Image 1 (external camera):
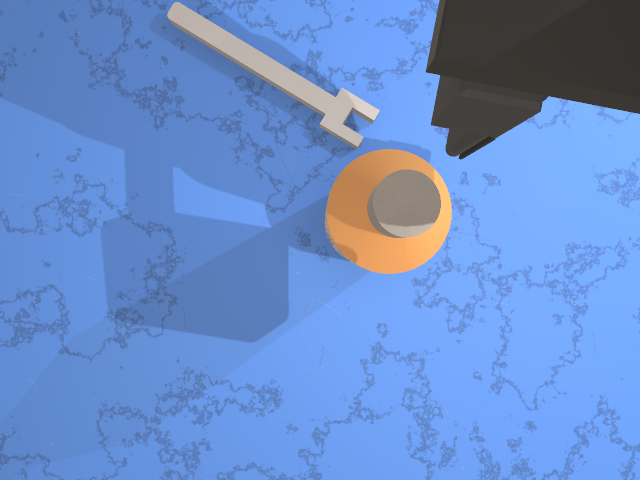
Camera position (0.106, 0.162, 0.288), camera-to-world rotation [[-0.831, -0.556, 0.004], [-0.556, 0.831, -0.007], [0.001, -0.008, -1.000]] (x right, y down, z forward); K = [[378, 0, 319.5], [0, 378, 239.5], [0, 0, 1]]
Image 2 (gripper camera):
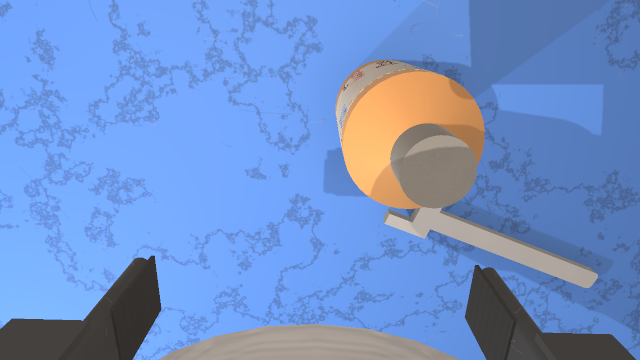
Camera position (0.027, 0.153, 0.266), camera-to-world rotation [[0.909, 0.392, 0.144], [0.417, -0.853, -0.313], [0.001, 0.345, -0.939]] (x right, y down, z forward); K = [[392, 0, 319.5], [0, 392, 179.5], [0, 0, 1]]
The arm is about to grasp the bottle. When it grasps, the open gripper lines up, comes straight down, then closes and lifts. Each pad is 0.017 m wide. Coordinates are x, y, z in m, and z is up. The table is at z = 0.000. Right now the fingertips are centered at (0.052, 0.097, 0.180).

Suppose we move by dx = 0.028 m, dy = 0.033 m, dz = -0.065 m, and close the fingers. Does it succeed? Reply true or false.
true
